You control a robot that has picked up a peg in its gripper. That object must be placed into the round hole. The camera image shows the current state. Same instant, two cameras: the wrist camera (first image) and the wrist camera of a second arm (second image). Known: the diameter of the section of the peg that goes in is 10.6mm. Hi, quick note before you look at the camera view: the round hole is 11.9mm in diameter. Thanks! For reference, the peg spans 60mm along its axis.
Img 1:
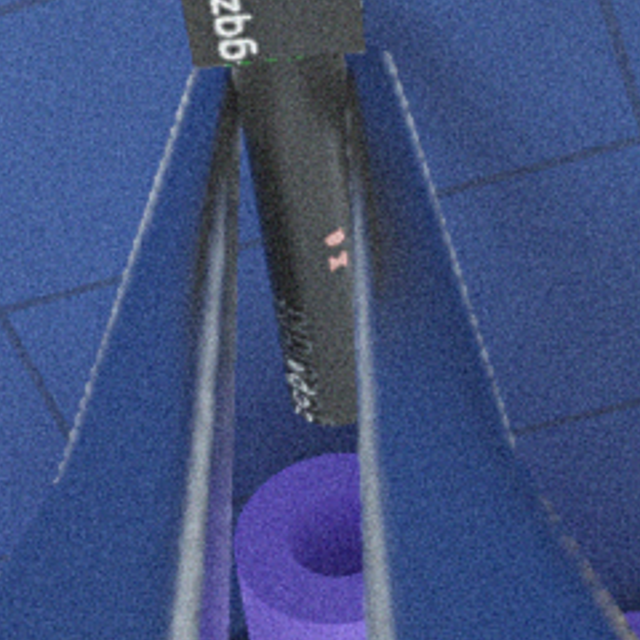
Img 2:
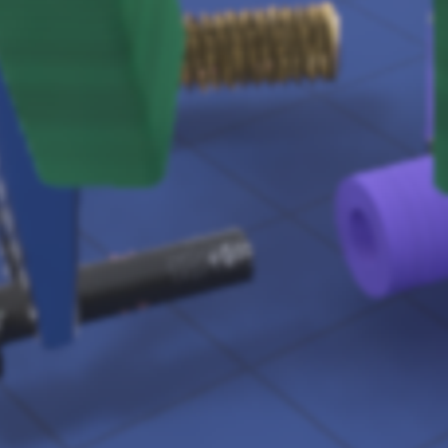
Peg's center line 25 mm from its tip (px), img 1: [310, 208]
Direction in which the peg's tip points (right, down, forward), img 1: [0.12, 0.84, 0.52]
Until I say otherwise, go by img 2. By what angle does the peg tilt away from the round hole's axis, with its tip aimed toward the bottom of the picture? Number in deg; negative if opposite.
1
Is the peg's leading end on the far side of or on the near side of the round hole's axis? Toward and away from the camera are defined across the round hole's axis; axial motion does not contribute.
Far side
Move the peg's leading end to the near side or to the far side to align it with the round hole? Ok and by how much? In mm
0.7 mm to the near side
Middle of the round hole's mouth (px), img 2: [362, 237]
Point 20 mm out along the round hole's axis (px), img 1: [321, 406]
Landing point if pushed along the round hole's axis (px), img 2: [357, 224]
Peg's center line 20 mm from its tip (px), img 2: [143, 280]
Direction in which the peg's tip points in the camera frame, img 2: [0.87, -0.22, 0.45]
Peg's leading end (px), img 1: [338, 387]
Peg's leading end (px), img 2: [243, 255]
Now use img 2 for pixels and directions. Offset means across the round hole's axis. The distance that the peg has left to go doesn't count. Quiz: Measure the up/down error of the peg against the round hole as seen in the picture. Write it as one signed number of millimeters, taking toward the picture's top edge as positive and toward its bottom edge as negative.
+2.8 mm
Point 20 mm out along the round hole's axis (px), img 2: [269, 263]
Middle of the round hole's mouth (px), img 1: [340, 534]
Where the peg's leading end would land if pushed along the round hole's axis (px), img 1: [360, 545]
